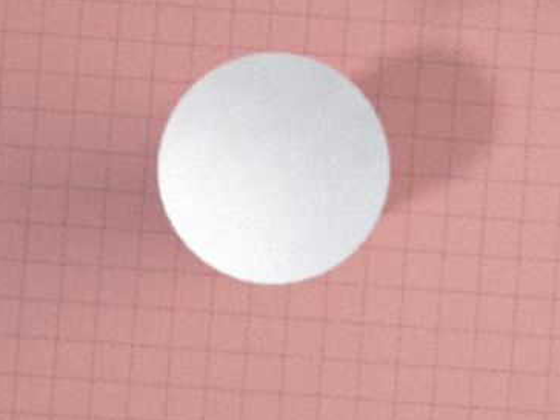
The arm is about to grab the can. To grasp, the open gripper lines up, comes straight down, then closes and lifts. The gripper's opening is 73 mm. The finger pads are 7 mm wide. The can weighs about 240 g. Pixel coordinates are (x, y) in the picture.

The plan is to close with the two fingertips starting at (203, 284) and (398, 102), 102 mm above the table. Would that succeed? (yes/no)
yes
